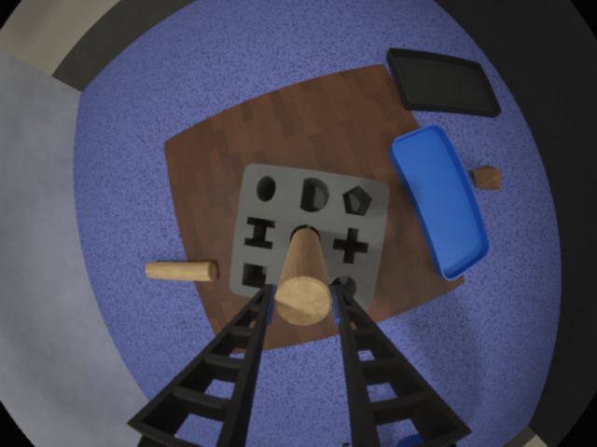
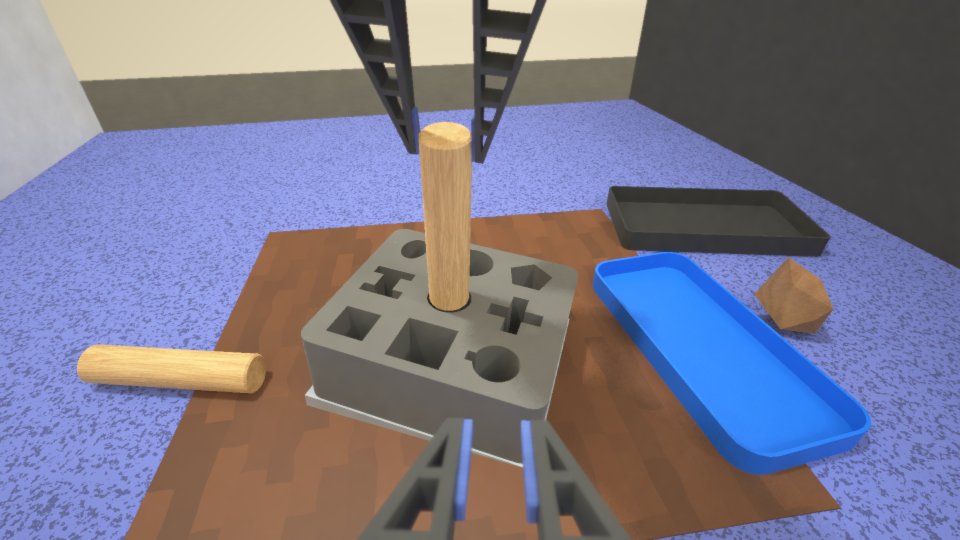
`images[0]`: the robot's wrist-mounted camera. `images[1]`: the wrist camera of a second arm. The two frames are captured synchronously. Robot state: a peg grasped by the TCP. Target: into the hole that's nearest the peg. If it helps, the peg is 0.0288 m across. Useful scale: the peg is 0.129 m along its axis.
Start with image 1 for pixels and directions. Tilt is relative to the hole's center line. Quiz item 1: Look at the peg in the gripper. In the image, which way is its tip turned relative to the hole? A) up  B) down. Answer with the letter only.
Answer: A
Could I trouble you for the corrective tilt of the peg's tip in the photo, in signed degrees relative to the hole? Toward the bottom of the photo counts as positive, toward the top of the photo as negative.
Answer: +9°
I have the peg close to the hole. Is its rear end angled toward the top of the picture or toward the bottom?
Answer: Bottom
